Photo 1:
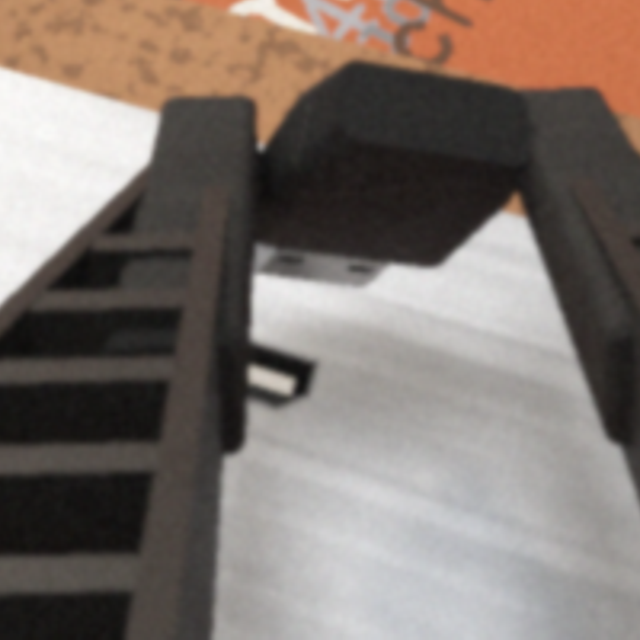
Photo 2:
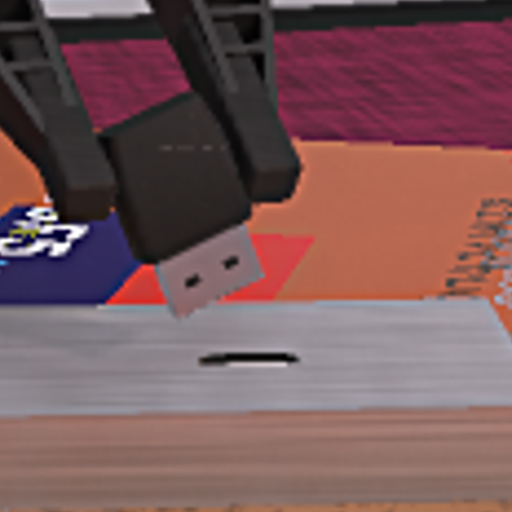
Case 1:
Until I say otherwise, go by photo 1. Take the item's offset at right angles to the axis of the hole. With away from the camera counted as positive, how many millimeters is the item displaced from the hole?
3.7 mm
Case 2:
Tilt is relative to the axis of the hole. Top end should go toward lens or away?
away
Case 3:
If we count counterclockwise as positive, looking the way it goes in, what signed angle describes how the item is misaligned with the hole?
19.1°
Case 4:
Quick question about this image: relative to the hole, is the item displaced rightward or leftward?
It's displaced rightward.
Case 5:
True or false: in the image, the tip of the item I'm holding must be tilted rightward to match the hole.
True
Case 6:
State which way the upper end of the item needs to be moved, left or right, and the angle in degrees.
Left, 18.7 degrees
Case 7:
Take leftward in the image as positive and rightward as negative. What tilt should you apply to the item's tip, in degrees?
-18.7°
